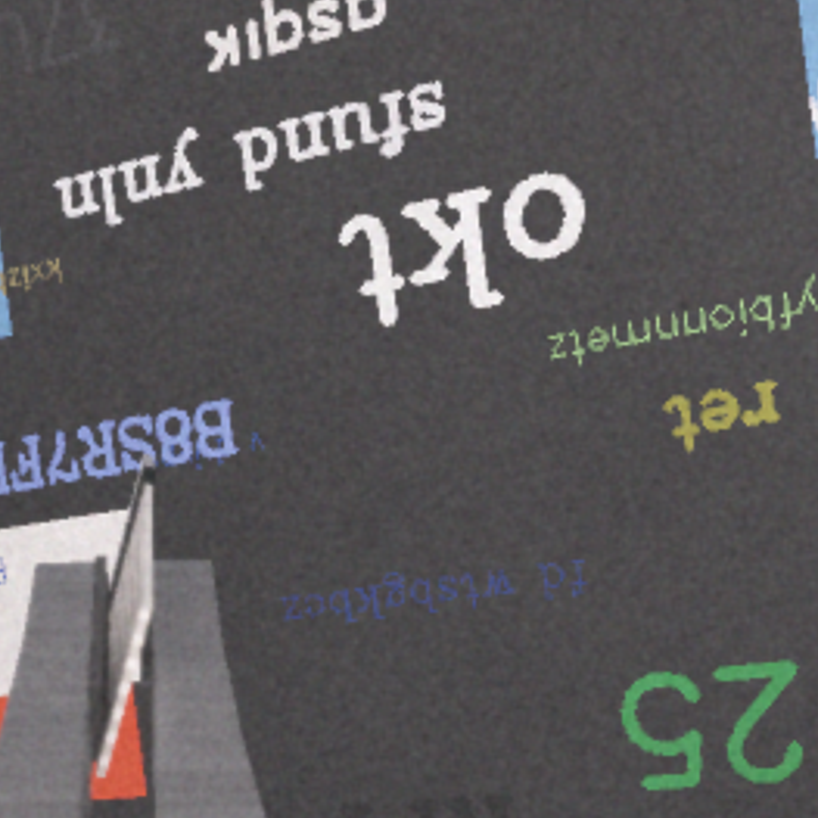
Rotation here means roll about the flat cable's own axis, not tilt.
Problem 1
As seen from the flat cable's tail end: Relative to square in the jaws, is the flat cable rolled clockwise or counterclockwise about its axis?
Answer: Clockwise
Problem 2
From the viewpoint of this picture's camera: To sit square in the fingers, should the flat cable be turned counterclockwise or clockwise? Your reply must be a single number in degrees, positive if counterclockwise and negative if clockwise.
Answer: 16
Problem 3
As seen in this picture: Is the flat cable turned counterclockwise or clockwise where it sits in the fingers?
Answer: Clockwise
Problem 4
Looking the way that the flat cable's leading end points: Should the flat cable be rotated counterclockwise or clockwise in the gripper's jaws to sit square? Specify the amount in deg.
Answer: Counterclockwise, 16°
